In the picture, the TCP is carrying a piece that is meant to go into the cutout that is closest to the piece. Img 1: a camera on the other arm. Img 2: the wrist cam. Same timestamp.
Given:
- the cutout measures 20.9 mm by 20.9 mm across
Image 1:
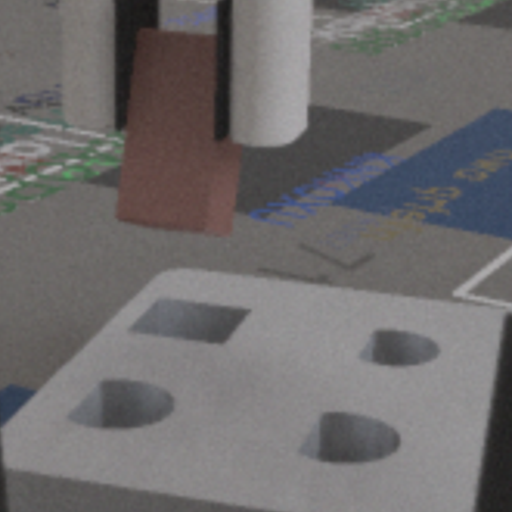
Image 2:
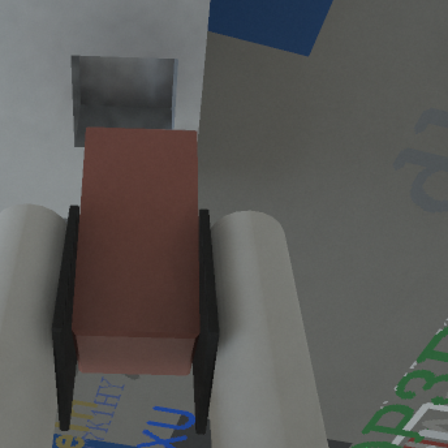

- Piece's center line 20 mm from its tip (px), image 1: [186, 131]
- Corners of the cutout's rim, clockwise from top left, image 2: [70, 55], [178, 58], [172, 150], [74, 147]
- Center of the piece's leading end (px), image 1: [174, 229]
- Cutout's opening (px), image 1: [190, 320]

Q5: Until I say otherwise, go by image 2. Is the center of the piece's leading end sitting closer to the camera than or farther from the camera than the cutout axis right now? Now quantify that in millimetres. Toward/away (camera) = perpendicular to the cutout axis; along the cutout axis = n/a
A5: 0 mm
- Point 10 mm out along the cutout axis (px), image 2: [122, 131]
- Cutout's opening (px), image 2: [124, 105]
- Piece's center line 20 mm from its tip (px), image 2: [137, 255]

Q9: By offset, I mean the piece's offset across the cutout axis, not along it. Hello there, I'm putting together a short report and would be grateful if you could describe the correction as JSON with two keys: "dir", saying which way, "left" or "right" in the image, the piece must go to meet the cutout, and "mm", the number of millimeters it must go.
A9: {"dir": "left", "mm": 4}

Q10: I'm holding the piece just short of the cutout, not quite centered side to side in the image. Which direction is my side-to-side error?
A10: Rightward.
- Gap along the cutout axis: 19 mm
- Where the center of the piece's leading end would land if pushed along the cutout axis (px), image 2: [142, 104]

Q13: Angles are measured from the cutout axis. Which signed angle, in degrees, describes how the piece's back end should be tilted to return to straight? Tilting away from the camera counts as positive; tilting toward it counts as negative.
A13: -21.9°

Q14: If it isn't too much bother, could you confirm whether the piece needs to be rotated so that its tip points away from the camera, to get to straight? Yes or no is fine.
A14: Yes

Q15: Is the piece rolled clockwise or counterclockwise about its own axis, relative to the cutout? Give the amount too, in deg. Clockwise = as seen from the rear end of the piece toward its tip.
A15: 0.0°
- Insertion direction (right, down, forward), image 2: [0.01, -0.66, 0.75]
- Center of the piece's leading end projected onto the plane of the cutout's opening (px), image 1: [173, 318]
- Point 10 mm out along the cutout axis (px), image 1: [191, 274]
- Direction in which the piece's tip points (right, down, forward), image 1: [-0.13, 0.99, 0.07]
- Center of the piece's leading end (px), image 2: [140, 158]

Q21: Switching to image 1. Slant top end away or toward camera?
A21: toward

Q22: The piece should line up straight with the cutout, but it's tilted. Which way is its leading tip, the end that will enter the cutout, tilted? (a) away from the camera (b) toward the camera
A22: b
